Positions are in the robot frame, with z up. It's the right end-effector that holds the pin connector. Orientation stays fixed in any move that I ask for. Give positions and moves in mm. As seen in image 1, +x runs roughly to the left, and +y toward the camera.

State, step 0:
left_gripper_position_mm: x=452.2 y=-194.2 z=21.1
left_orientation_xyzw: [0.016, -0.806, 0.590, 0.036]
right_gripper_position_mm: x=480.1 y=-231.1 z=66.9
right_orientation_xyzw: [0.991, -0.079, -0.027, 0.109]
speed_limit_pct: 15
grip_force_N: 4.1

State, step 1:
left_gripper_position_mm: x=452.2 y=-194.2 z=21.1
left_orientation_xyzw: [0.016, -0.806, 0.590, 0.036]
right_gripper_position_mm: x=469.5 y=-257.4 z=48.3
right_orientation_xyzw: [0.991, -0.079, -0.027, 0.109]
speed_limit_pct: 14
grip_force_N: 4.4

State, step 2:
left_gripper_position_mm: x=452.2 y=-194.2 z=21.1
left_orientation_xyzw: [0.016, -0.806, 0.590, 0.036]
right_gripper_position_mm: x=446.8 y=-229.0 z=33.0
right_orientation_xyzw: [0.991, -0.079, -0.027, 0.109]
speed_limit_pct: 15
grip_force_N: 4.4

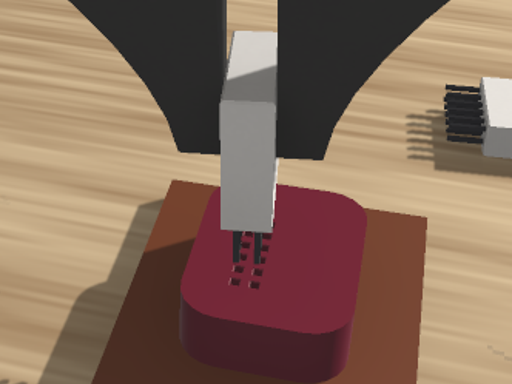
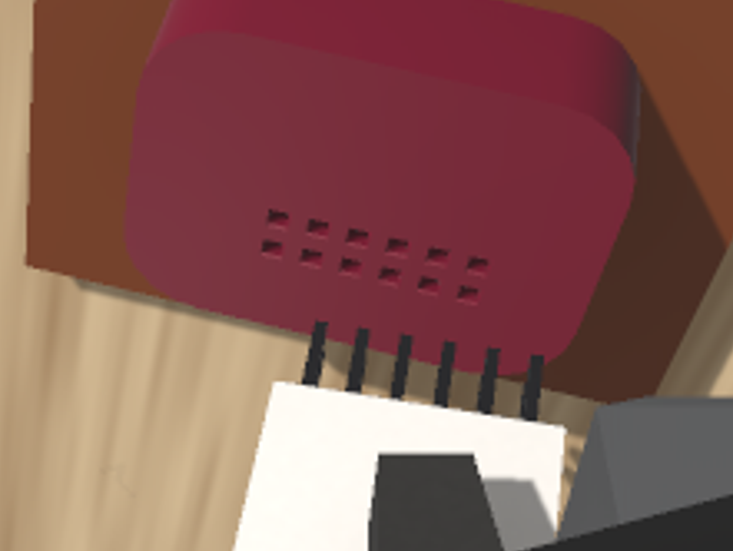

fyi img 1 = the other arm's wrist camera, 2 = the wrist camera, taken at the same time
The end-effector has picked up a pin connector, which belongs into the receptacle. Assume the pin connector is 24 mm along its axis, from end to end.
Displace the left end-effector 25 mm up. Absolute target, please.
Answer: x=452.2 y=-194.2 z=46.1
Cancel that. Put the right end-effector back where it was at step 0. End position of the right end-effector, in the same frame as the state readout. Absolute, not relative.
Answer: x=480.1 y=-231.1 z=66.9
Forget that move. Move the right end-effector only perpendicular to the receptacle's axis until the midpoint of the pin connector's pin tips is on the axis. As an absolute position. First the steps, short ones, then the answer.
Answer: Now at x=446.8 y=-229.0 z=33.0
Move by x=-1.0 y=-4.1 z=0.0
x: 446.8 - 1.0 = 445.8
y: -229.0 - 4.1 = -233.1
z: 33.0 + 0.0 = 33.0
Answer: x=445.8 y=-233.1 z=33.0
